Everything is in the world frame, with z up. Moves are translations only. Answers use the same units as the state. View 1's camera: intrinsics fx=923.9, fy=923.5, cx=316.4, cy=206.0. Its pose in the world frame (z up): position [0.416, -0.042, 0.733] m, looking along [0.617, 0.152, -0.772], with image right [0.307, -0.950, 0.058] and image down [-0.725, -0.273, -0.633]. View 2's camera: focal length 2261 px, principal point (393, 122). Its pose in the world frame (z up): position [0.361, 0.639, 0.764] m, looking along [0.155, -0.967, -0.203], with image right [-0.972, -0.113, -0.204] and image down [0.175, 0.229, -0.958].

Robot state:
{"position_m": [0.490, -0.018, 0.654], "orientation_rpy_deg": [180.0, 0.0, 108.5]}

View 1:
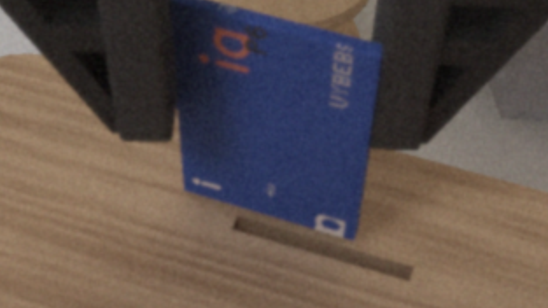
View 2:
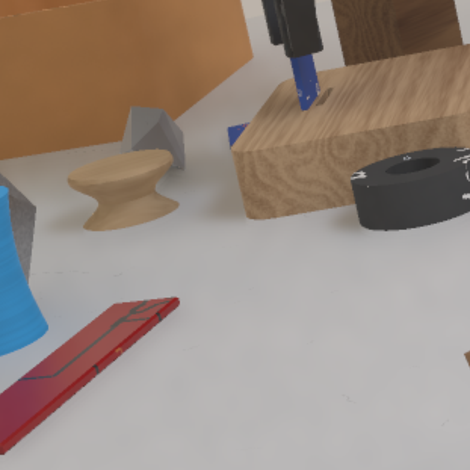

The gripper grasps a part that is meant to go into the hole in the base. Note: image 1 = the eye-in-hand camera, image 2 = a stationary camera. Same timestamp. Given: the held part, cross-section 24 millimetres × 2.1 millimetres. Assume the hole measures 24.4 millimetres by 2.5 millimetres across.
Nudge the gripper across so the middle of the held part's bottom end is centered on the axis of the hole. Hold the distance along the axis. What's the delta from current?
[-0.003, -0.008, 0.000]

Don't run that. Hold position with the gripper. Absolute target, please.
[0.490, -0.018, 0.654]
